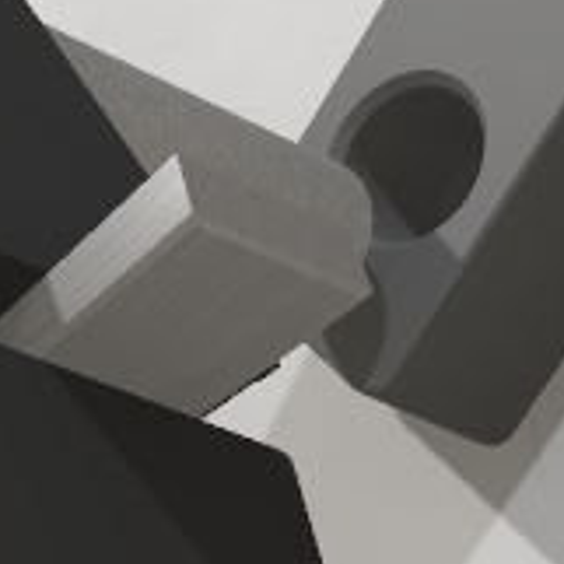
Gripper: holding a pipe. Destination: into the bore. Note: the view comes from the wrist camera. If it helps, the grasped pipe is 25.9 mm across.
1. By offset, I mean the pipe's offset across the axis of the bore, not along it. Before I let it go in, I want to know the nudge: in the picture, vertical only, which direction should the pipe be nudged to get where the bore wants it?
Up

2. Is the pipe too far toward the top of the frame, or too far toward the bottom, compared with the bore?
Too far toward the bottom
